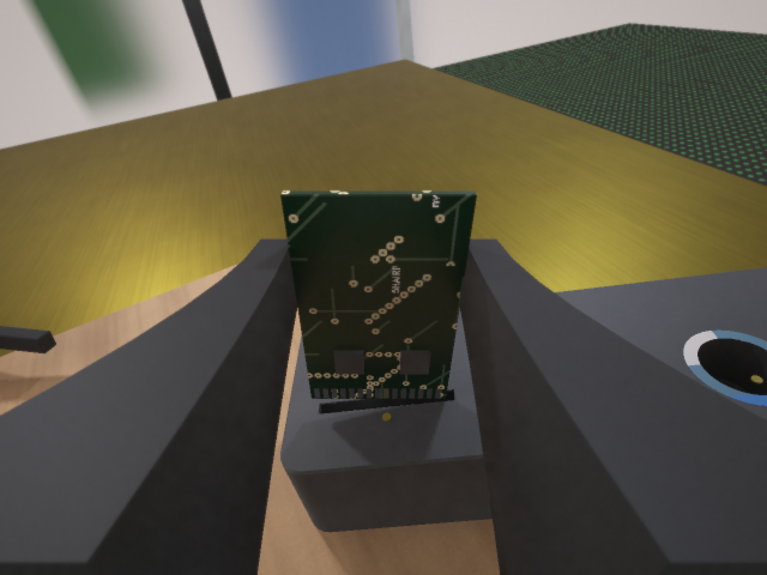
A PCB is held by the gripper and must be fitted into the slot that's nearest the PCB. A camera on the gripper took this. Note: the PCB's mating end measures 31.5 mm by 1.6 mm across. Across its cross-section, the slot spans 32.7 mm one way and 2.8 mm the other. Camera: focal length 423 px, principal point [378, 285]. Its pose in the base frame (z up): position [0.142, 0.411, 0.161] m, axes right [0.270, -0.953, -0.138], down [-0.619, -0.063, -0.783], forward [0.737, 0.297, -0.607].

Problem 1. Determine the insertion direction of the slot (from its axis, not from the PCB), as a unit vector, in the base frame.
[0.00, 0.00, -1.00]
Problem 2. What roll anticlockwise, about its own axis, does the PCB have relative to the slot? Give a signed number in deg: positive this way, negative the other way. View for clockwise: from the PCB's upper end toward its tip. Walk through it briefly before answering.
Across its tip, its midline runs from [312, 396] to [445, 396]
Matched to the slot, that would run from [311, 397] to [445, 395]
So it's rolled about 1° clockwise
=> -1
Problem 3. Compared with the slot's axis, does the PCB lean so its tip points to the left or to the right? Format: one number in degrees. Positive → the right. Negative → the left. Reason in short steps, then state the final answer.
Tip at [378, 396]
50 mm back along its center line: [378, 203]
If it were straight, that would be at [336, 207]
The difference has a component of 41.5 px to the right
At about 6.07 px/mm, that's 41.5 / 6.07 = 6.8 mm
Its upper end leans asin(6.8 / 50) = 8° that way, so its tip points to the left
=> -8
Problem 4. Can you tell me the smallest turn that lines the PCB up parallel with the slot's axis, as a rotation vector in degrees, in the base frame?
[-8, -3, 0]
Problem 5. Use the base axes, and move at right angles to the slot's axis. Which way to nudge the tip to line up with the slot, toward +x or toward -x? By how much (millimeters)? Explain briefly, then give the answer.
Move to the right ≈ 1.5 mm, along [0.43, -0.90, 0.00]
Move away from the viewer ≈ -0.2 mm, along [0.90, 0.43, 0.00]
x: 1.5 × 0.43 + -0.2 × 0.9 = 0.5 mm
=> +x, 0.5 mm
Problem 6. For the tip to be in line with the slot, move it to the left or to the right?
right
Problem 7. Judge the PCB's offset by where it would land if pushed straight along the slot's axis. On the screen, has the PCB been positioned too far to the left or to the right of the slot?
It has been positioned too far to the left.
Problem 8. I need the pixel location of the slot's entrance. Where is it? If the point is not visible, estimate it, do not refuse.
[386, 401]
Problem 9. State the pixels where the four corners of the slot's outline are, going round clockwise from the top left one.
[319, 404], [453, 390], [455, 399], [318, 413]
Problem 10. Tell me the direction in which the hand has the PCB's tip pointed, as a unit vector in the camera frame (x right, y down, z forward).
[0.00, 0.79, 0.61]
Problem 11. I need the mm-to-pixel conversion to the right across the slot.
4.2
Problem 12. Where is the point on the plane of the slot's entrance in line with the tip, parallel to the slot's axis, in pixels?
[380, 402]
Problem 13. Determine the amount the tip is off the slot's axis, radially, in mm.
1.5 mm
